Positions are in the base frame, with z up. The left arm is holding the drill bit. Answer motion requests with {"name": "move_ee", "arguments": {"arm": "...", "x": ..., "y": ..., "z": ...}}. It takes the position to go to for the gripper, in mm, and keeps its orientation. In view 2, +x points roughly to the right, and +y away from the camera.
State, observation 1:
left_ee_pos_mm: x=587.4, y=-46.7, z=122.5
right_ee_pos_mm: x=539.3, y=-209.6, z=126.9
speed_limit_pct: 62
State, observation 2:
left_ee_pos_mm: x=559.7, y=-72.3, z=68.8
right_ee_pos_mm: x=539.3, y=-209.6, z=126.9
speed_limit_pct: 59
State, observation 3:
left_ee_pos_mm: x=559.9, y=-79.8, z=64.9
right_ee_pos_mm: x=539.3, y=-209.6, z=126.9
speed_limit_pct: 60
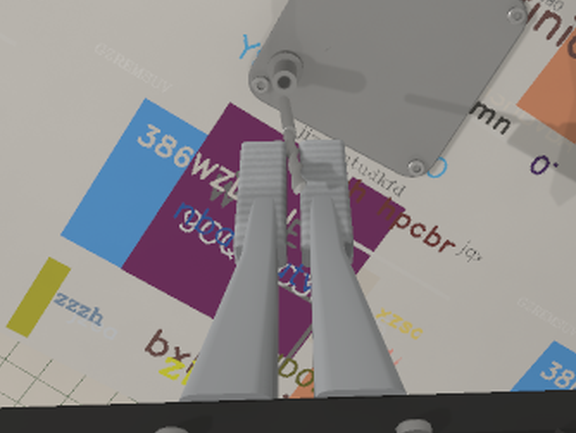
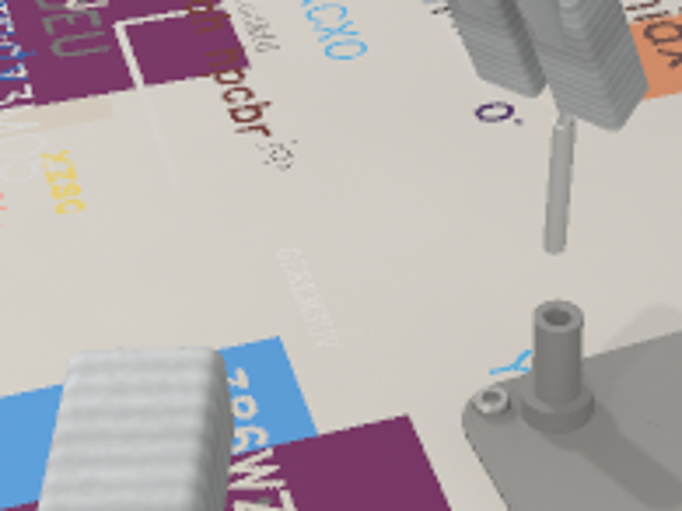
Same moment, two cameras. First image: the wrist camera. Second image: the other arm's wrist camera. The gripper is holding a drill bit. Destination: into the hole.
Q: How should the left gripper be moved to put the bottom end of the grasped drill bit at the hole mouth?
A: {"name": "move_ee", "arguments": {"arm": "left", "x": 560.8, "y": -78.8, "z": 51.5}}
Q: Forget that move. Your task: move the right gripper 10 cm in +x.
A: {"name": "move_ee", "arguments": {"arm": "right", "x": 639.3, "y": -209.6, "z": 126.9}}
